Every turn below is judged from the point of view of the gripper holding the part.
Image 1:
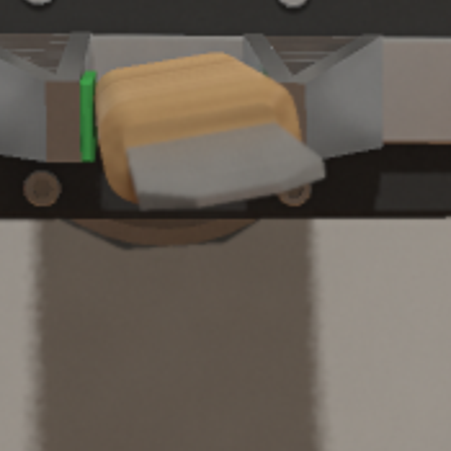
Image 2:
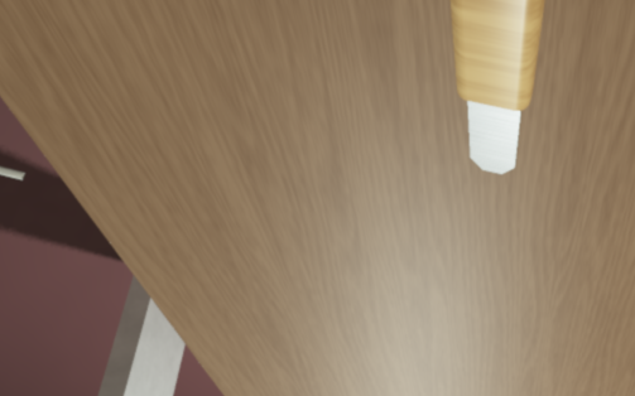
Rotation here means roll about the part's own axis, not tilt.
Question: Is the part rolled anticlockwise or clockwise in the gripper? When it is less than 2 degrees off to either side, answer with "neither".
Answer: clockwise

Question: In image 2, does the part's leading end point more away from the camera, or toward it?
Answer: away
